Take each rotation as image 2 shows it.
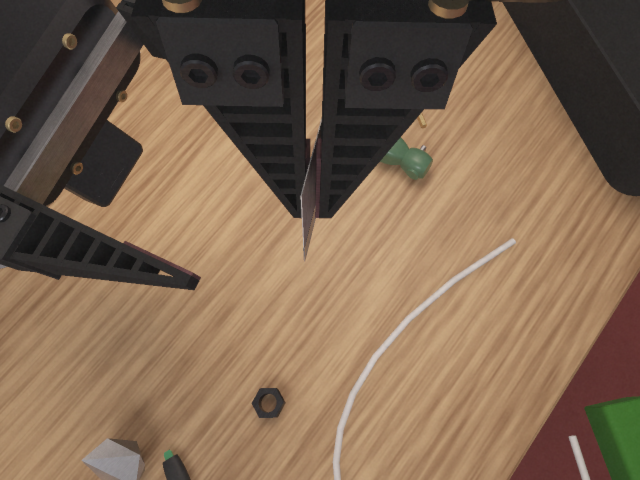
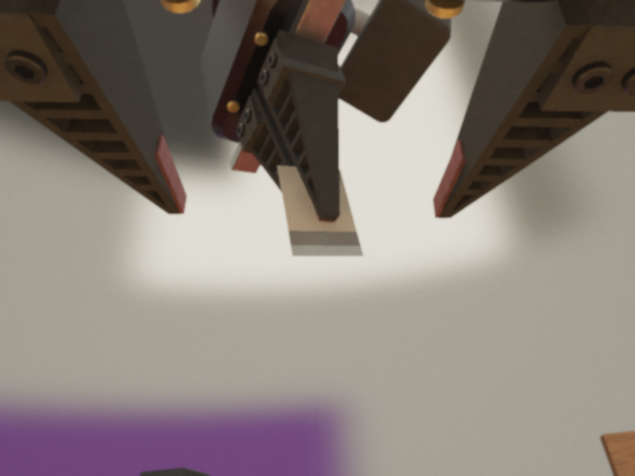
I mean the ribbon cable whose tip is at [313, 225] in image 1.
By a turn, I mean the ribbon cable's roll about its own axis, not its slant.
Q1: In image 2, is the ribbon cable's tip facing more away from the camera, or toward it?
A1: Toward
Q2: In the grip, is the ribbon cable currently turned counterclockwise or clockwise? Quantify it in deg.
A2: Counterclockwise, 11.9°
